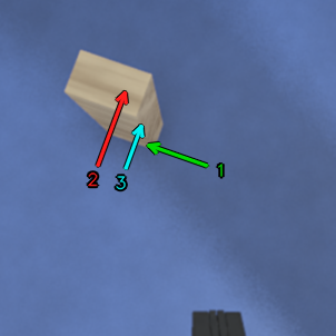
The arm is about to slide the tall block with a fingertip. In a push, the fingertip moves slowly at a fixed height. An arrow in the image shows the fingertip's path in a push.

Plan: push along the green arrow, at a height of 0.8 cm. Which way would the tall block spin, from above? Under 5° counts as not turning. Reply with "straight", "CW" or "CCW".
CW
